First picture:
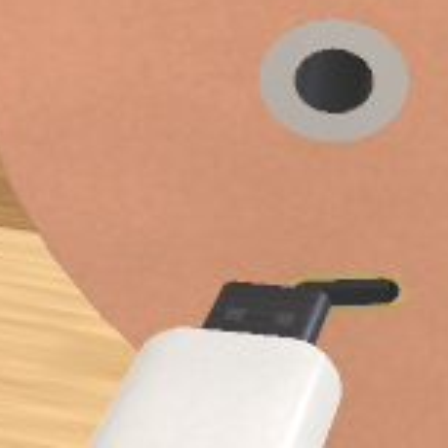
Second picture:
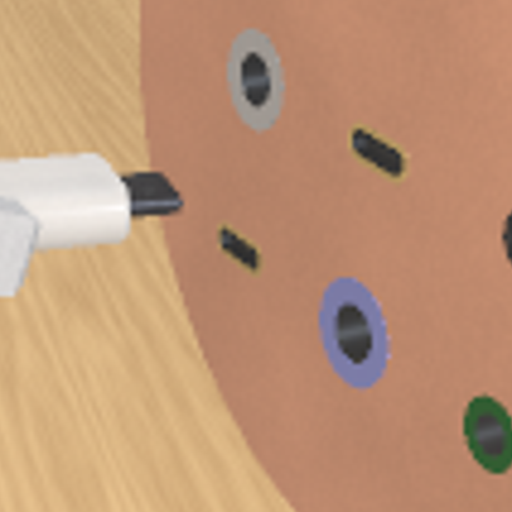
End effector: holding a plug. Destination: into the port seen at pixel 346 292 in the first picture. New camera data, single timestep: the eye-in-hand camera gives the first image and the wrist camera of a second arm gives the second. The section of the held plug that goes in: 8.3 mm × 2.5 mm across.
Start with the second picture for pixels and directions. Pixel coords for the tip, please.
(170, 192)
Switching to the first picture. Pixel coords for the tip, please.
(276, 295)
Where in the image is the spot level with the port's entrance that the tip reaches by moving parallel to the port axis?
(291, 227)
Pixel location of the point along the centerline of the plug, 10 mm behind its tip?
(226, 404)
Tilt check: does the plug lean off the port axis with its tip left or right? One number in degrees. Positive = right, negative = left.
10
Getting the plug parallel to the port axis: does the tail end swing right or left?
Right
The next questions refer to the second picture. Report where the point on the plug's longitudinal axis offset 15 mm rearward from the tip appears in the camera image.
(42, 203)
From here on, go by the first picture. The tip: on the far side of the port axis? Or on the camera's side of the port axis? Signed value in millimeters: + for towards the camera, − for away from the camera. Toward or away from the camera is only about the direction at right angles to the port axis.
6
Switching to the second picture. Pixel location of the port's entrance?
(239, 249)
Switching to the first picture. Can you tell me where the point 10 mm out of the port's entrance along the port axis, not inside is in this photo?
(331, 391)
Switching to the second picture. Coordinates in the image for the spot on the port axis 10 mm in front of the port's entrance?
(164, 263)
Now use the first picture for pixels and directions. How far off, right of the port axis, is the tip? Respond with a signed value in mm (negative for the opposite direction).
-5
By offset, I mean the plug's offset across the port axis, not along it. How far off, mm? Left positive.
5 mm
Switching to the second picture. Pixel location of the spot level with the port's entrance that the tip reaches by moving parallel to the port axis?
(226, 182)
